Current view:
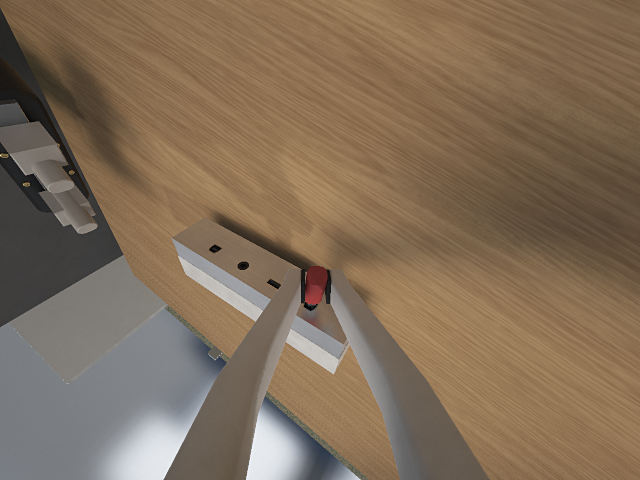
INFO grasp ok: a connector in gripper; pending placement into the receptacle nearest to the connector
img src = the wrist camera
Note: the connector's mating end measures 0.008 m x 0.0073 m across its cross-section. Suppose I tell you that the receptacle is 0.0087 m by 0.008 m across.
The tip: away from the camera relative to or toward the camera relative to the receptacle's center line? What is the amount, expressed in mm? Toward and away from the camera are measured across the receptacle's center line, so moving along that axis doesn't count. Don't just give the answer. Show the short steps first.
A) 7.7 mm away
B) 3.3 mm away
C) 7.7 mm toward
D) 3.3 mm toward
Tip at (311, 300), receptacle at (310, 305)
Gap along the axis ≈ 1.1 mm
Pushed straight in, it lands at (311, 301)
Its miss has a component of 3.8 px away from the camera
Scale that way ≈ 1.16 px/mm
Offset = 3.8 / 1.16 = 3.3 mm
Answer: B
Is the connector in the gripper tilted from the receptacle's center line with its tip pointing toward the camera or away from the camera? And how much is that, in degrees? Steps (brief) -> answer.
Tip at (311, 300)
30 mm back along its center line: (315, 285)
If it were straight, that would be at (314, 275)
The difference has a component of 9.6 px toward the camera
At about 1.22 px/mm, that's 9.6 / 1.22 = 7.9 mm
Its tail end leans asin(7.9 / 30) = 15° that way, so its tip points away from the camera
Answer: away, 15°
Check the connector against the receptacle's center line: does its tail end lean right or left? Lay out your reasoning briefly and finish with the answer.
Tip at (311, 300)
30 mm back along its center line: (315, 285)
If it were straight, that would be at (314, 275)
The difference has a component of 1.4 px right
At about 1.54 px/mm, that's 1.4 / 1.54 = 0.9 mm
Its tail end leans asin(0.9 / 30) = 2° that way, so its tip points left
Answer: right
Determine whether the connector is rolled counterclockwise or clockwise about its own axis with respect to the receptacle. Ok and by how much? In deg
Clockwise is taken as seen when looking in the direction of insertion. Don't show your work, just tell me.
counterclockwise, 33°
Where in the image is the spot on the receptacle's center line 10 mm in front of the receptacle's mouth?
(311, 297)
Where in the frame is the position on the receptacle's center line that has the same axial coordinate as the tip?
(310, 304)
